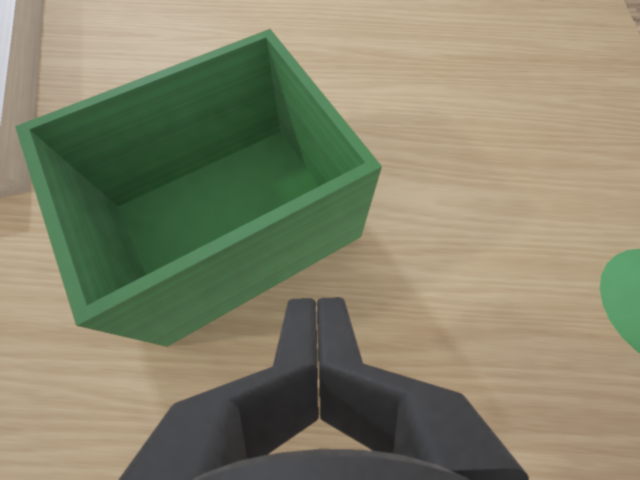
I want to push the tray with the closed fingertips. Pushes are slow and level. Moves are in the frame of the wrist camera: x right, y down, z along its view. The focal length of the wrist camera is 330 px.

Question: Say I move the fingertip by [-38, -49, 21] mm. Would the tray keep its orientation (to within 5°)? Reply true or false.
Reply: true

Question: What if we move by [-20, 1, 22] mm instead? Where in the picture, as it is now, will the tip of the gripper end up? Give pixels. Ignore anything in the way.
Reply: [264, 312]

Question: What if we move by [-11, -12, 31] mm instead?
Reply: [291, 276]

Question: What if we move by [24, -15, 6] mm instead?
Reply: [389, 273]
